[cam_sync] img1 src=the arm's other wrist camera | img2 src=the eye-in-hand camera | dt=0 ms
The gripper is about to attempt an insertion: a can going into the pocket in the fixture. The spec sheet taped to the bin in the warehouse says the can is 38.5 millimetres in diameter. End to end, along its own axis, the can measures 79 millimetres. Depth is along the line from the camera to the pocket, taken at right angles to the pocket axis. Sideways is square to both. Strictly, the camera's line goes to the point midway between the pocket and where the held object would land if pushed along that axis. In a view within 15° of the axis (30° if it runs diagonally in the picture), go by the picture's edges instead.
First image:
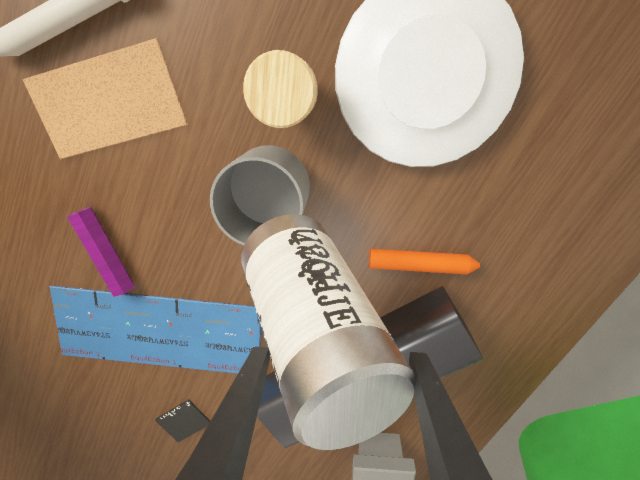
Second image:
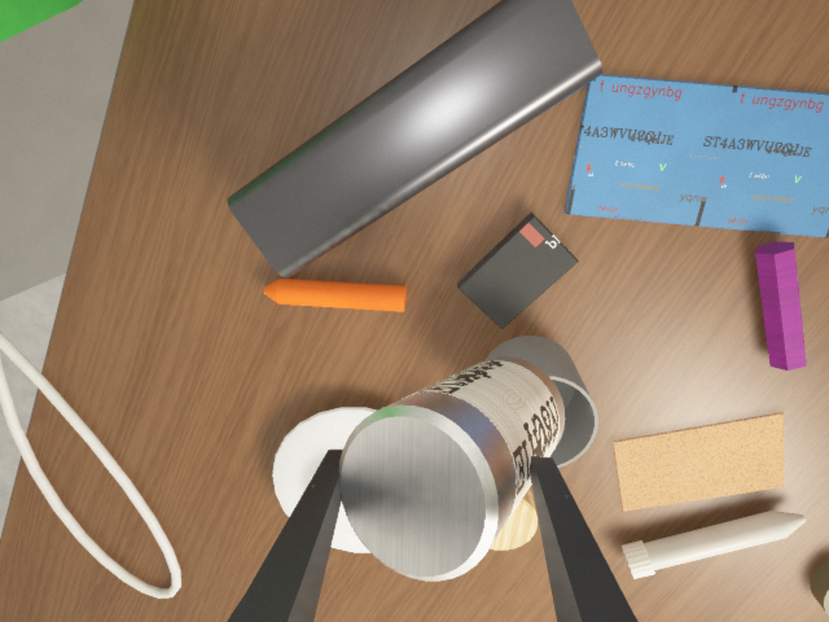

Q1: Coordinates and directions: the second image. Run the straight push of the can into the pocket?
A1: Not yet. Tilt the can's rear end 17° right and 22° away from the camera, pivoting on its leading end. Move the can 9.8 mm right and 19.2 mm away from the camera. Then guide it straight in.
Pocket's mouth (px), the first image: [256, 204]
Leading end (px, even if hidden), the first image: [285, 249]
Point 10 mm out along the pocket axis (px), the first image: [251, 211]
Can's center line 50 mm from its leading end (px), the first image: [324, 336]
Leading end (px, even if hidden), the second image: [509, 410]
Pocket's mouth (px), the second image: [541, 425]
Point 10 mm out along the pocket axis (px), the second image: [546, 440]
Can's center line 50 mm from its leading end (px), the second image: [458, 454]
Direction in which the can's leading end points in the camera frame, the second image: [0.44, -0.06, 0.90]
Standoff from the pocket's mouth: 15.4 mm
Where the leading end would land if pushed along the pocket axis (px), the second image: [505, 388]
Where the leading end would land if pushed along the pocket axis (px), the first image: [289, 237]
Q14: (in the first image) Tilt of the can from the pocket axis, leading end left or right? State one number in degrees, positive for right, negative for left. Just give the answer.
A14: -28
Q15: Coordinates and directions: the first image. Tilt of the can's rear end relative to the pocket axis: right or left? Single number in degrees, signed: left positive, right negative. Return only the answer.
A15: -28
